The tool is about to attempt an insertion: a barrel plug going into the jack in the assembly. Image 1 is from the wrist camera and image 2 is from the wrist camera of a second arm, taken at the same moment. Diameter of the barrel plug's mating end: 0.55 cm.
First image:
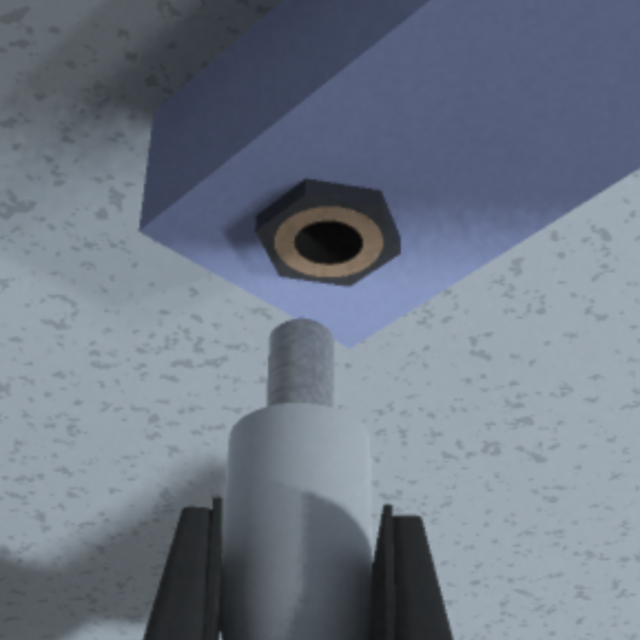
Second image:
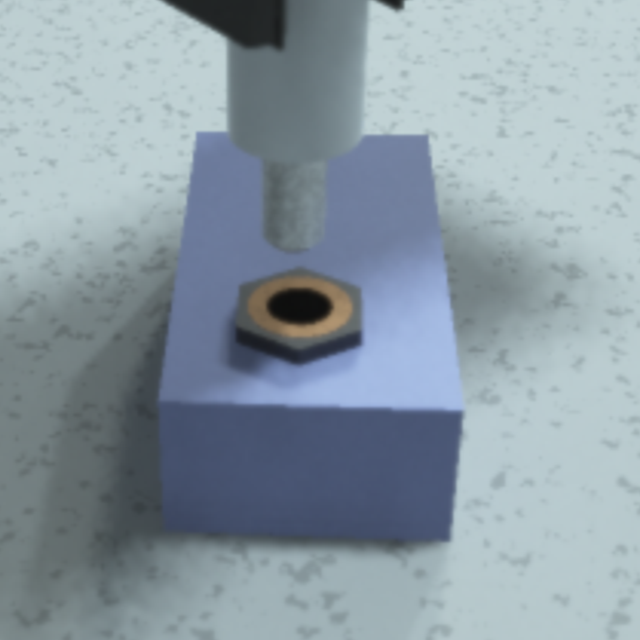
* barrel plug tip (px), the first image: (301, 331)
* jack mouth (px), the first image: (328, 242)
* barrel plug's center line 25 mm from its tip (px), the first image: (295, 605)
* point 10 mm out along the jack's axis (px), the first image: (328, 333)
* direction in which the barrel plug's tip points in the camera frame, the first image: [0.01, -0.76, 0.65]
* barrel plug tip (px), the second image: (293, 240)
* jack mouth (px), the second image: (299, 306)
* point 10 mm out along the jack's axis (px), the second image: (301, 213)
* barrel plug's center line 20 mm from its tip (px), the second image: (297, 30)
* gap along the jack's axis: 8.8 mm
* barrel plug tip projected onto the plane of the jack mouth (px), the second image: (291, 322)
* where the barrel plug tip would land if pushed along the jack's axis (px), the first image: (303, 252)
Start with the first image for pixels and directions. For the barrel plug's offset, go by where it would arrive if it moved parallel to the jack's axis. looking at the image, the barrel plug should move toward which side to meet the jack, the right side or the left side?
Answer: the right side
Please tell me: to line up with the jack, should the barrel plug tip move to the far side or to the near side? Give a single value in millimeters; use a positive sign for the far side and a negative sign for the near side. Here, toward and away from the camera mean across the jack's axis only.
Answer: -1.4
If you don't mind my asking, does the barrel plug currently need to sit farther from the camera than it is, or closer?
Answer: closer
